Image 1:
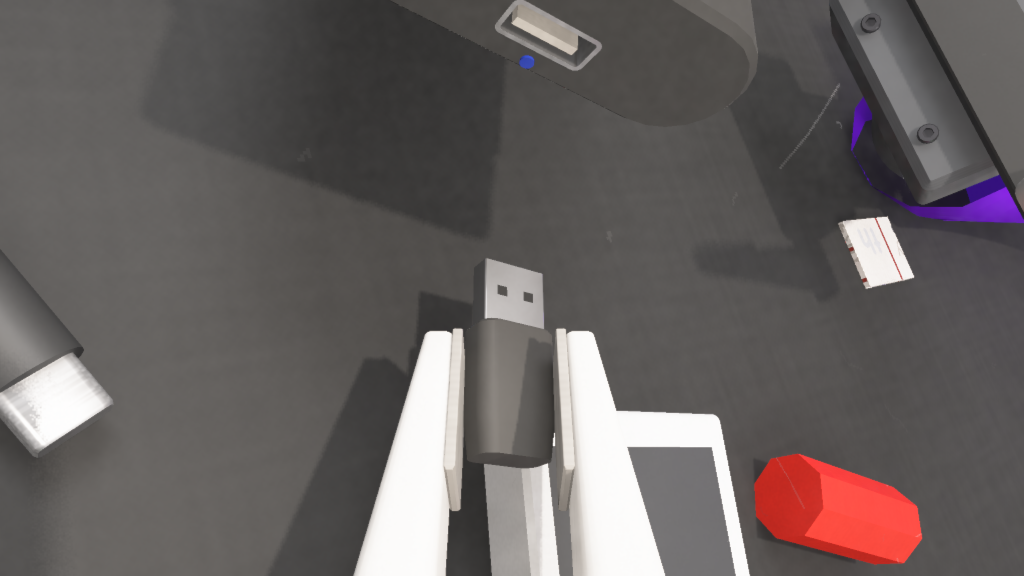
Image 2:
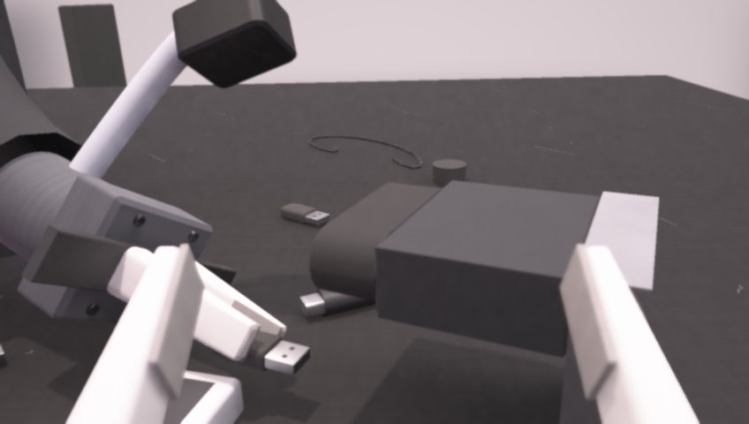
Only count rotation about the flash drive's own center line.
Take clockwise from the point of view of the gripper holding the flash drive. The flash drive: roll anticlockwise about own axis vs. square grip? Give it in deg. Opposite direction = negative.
-31
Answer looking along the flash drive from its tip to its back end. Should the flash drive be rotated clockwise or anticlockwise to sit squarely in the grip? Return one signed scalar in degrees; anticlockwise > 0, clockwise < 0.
-31
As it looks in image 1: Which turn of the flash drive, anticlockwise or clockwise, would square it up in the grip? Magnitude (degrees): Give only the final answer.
anticlockwise, 31°
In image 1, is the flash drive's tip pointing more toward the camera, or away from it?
away
